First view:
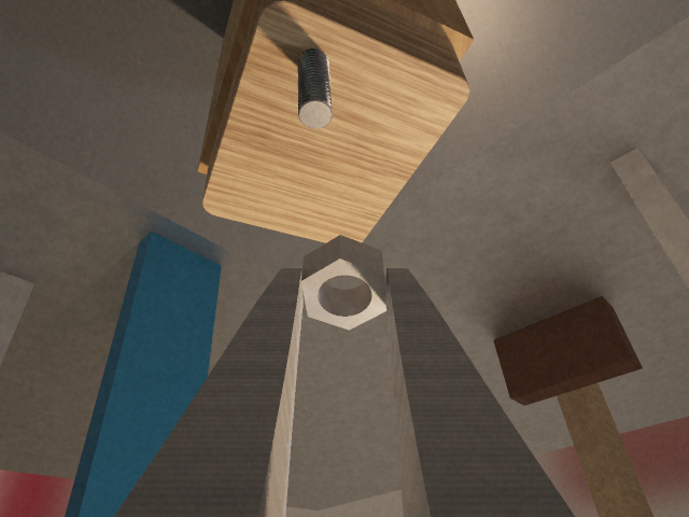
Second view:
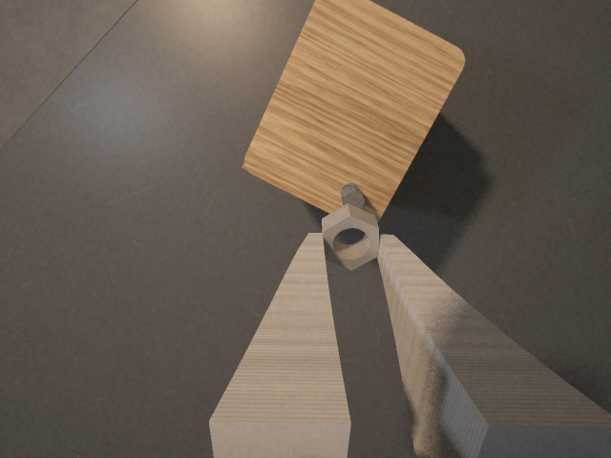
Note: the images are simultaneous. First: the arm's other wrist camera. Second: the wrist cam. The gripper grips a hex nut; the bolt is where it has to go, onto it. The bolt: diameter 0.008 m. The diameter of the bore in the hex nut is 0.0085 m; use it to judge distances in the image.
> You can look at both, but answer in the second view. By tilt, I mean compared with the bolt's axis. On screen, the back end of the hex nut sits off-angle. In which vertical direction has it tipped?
Down
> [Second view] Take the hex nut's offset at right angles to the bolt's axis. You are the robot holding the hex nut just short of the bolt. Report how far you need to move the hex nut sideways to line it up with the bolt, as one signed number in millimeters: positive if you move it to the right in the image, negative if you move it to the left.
+3.9 mm
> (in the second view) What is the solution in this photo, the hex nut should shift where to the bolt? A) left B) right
B
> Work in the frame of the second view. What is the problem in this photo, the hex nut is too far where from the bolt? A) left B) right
A
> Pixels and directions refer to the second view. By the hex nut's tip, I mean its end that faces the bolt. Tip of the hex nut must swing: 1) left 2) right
2
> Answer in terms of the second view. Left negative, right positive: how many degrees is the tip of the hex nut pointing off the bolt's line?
-3°
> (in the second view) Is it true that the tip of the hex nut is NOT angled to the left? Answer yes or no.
no
